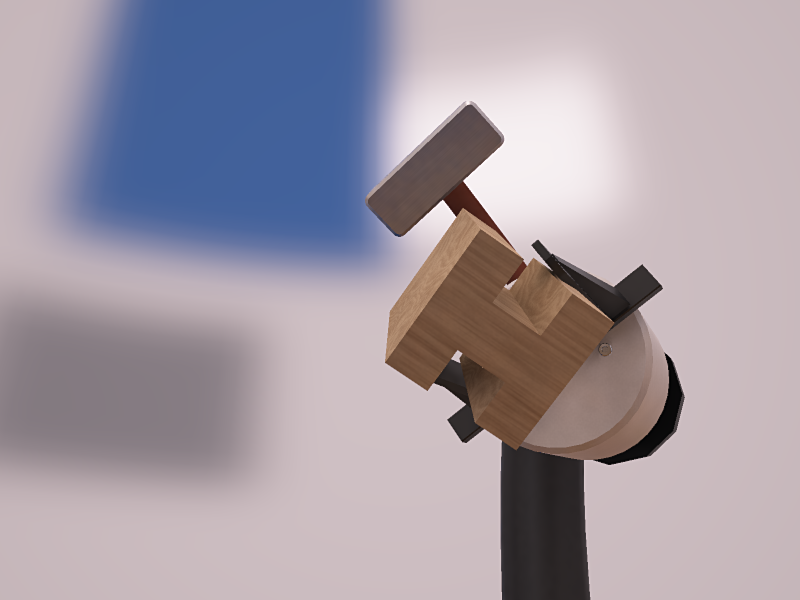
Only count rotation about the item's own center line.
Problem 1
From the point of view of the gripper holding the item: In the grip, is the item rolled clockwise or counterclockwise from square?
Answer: clockwise
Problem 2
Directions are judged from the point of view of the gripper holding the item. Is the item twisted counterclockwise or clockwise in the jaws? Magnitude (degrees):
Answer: clockwise, 14°
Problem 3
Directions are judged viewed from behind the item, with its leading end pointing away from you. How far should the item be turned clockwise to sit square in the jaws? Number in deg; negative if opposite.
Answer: -14
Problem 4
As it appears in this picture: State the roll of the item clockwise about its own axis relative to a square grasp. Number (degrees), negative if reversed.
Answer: -14
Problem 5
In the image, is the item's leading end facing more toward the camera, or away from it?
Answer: toward
